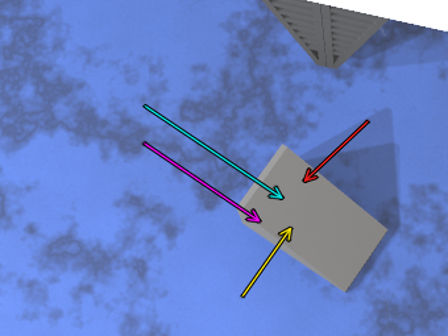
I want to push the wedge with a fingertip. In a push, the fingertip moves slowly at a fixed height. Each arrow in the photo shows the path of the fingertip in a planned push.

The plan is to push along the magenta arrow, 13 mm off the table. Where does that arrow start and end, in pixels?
From (144, 143) to (258, 220)

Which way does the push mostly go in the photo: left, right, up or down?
right

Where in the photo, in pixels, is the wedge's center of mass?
(301, 213)

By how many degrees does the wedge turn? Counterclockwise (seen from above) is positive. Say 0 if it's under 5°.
23
